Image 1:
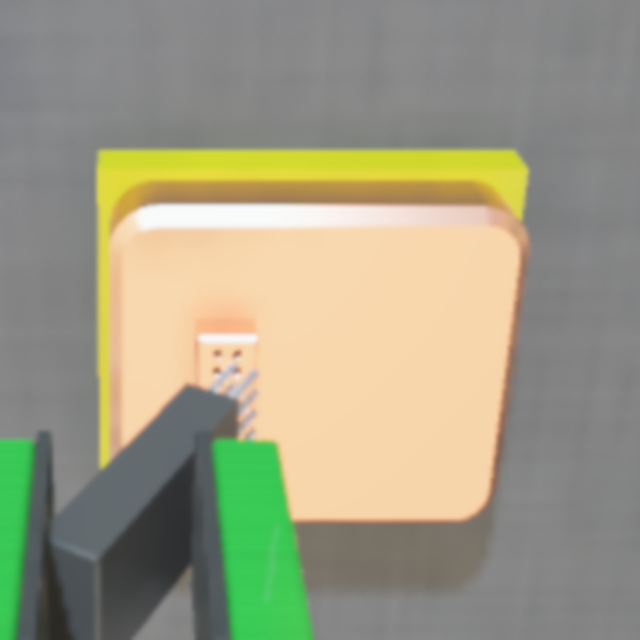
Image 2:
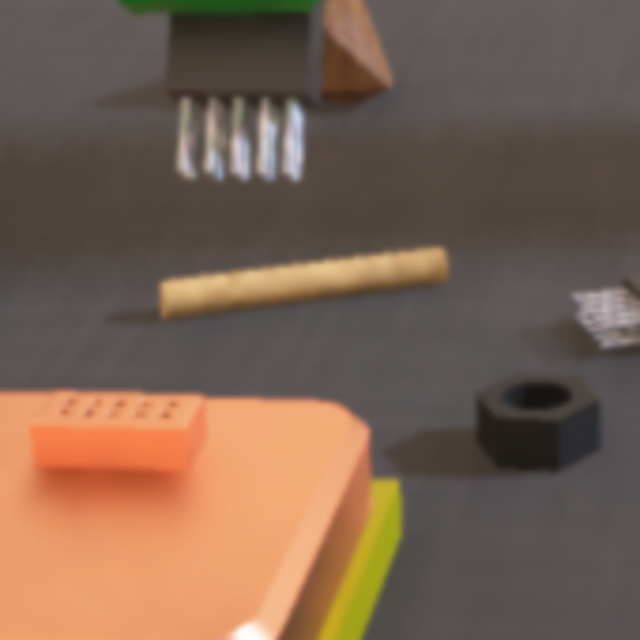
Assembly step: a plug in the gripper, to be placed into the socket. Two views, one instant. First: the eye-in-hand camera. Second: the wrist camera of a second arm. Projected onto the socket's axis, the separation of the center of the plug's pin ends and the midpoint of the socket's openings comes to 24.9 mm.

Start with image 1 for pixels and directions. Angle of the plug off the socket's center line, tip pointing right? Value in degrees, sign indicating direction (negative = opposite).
30.6

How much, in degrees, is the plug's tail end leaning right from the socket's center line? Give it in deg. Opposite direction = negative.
-30.6

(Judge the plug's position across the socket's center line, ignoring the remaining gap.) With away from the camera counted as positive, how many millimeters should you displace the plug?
14 mm
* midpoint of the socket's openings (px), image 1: (226, 387)
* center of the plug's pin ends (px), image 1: (243, 408)
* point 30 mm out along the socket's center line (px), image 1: (247, 541)
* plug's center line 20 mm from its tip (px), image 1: (152, 512)
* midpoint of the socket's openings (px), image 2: (117, 407)
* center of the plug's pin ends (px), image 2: (239, 176)
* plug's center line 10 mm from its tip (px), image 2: (244, 76)
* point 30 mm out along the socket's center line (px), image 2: (92, 123)
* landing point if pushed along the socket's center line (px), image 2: (254, 409)
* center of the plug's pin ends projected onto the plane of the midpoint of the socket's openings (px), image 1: (226, 296)
